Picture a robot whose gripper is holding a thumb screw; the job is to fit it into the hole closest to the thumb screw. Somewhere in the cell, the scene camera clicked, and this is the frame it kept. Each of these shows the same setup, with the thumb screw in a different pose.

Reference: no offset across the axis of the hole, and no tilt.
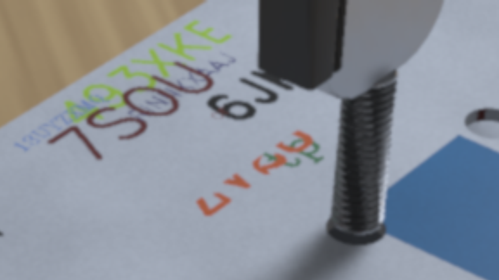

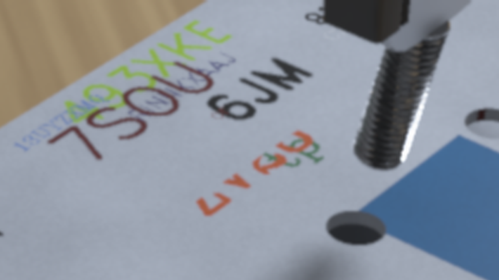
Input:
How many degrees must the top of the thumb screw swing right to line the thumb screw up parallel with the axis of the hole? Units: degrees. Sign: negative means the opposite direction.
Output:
-10
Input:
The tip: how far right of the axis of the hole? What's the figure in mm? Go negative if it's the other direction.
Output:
+2
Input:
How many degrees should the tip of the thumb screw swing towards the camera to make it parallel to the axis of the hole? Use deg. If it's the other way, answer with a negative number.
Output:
+8

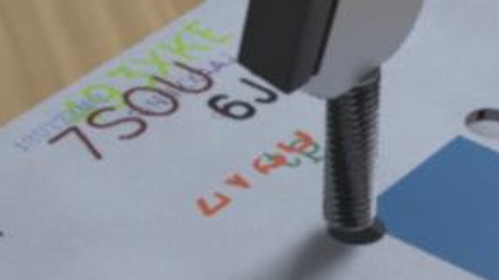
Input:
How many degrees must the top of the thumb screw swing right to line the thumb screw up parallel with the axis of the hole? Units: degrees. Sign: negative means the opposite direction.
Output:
+3
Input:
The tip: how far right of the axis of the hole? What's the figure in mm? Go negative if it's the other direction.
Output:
-1
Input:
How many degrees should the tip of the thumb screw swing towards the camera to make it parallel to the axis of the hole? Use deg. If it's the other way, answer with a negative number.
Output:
+2

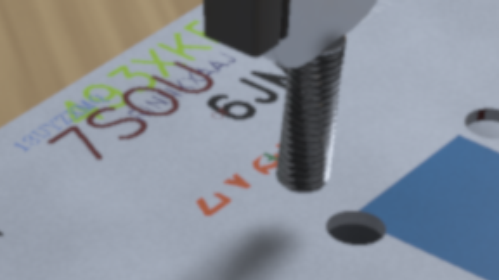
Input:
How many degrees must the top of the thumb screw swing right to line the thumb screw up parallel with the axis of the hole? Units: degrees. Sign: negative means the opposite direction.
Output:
-2
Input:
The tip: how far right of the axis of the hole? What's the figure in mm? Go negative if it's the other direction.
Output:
-9
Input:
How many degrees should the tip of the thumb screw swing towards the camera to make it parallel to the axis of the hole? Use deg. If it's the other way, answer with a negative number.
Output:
+5

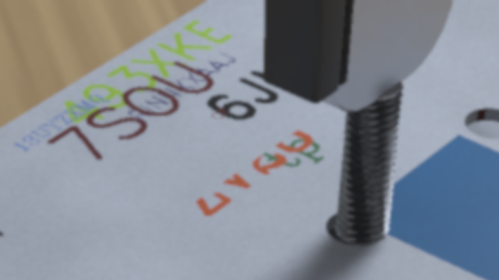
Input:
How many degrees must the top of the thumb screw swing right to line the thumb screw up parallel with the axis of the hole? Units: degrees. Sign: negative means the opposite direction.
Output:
0
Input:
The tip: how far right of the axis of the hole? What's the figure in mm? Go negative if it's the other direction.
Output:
+1
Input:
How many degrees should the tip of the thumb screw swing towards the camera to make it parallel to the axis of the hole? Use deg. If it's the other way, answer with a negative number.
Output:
0

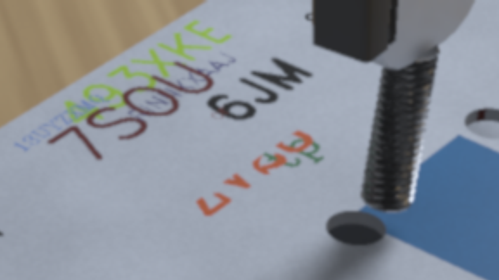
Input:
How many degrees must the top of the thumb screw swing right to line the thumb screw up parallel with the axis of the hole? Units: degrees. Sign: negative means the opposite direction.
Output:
-3
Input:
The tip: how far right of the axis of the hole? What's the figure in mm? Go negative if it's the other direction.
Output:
+4
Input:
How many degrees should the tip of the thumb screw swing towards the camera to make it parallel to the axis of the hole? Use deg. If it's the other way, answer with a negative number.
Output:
-3

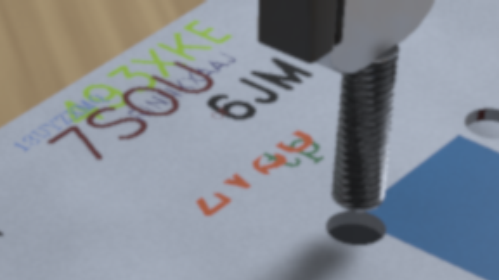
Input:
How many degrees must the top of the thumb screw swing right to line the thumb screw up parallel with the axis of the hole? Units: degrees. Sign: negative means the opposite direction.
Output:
0
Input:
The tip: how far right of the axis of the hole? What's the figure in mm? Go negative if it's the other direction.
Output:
0
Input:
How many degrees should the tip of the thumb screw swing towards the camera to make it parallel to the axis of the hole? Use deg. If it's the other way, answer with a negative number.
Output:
0

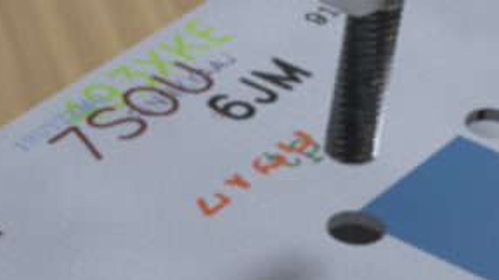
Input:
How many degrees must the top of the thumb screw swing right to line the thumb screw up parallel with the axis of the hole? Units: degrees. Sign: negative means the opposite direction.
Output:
-4
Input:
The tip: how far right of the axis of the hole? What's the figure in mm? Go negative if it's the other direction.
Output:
-2
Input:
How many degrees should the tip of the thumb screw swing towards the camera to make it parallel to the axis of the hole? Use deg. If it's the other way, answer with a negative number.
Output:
-3
